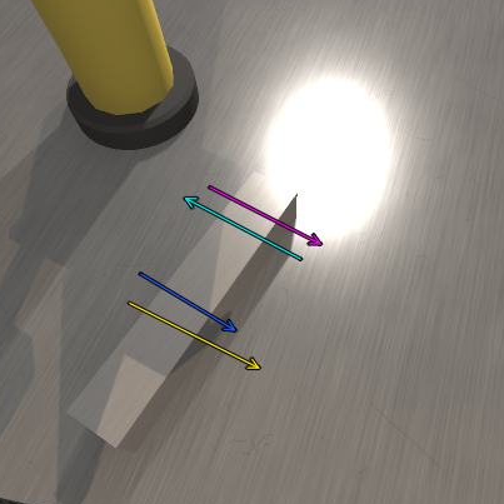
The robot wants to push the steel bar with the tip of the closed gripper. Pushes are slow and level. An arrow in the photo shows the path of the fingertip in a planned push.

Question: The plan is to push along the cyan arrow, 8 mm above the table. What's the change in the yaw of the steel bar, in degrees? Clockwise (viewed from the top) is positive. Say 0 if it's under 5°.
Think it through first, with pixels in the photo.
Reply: The push goes from (300, 259) to (185, 198).
In the photo, it goes mostly left.
The center of mass is at (199, 299). Projected to the push's height, it's at (201, 303).
The push's line passes above the center of mass.
Pushing left, above the center of mass, turns it counterclockwise.
Answer: -42
